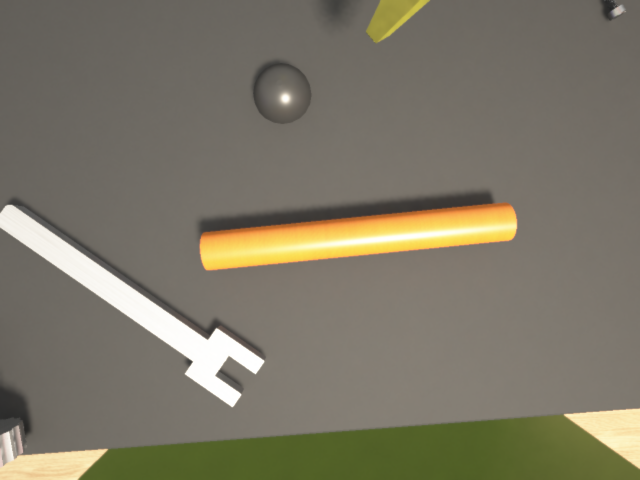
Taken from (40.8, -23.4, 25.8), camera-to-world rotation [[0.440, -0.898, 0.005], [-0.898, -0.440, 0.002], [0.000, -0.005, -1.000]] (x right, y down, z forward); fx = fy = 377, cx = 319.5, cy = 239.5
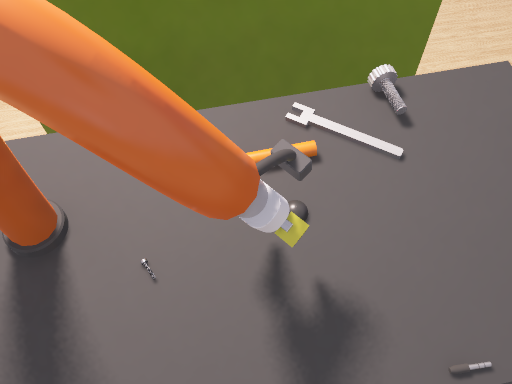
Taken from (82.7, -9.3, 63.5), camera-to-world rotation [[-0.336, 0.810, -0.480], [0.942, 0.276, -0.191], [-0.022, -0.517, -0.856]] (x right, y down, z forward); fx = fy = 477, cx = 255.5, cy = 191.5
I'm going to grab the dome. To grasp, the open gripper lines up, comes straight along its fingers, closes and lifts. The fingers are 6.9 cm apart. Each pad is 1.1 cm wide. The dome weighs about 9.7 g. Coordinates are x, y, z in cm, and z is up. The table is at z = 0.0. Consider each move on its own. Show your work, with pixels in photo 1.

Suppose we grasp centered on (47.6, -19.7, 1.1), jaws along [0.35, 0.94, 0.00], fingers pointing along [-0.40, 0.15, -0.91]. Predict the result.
Open fingertips: (278, 85) and (351, 160)
Their height above the table: 1.1 cm
Way in: a finger hits the dome at (284, 73).
Answer: A finger hits the dome on the way in.

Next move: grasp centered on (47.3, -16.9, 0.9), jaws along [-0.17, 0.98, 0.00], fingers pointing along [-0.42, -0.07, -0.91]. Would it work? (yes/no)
Open fingertips: (225, 95) and (325, 124)
Their height above the table: 0.9 cm
Way in: clear.
The fingers overlap it by 1.4 cm from their tips.
They meet a corner or a slope.
That's too steep for friction to hold.
Answer: no
